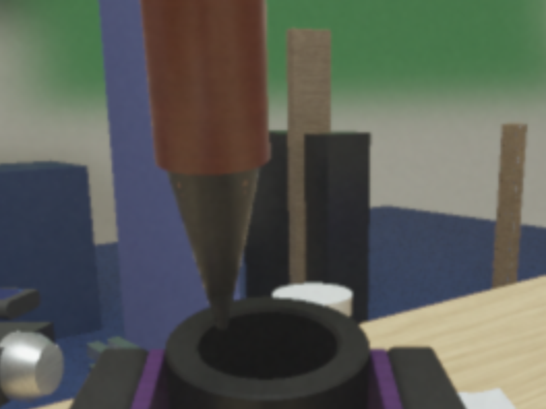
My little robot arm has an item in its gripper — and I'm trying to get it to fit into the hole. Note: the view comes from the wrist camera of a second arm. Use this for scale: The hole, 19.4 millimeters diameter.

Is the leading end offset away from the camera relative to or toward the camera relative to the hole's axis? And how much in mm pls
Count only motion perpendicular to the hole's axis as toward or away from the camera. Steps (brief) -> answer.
Leading end at (222, 327), hole at (267, 339)
Gap along the axis ≈ 0.9 mm
Pushed straight in, it lands at (222, 333)
Its miss has a component of 8.0 px away from the camera
Scale that way ≈ 3.46 px/mm
Offset = 8.0 / 3.46 = 2.3 mm
Answer: away, 2.3 mm

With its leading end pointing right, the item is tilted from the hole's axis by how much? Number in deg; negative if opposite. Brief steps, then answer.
Leading end at (222, 327)
30 mm back along its center line: (209, 111)
If it were straight, that would be at (211, 111)
The difference has a component of 2.0 px left
At about 8.19 px/mm, that's 2.0 / 8.19 = 0.2 mm
Its back end leans asin(0.2 / 30) = 0° that way
Answer: 0

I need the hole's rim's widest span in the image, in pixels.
140 px

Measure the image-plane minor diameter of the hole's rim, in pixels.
68 px

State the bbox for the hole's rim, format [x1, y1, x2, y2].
[197, 308, 337, 376]

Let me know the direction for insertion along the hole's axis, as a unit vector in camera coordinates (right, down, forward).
[0.01, 0.91, 0.42]

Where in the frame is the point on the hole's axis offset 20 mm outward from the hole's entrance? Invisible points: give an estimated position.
(265, 201)

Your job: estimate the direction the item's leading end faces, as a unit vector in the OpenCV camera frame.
[0.02, 0.91, 0.42]

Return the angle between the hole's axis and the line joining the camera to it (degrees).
61°

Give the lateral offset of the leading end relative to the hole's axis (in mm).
6.7 mm
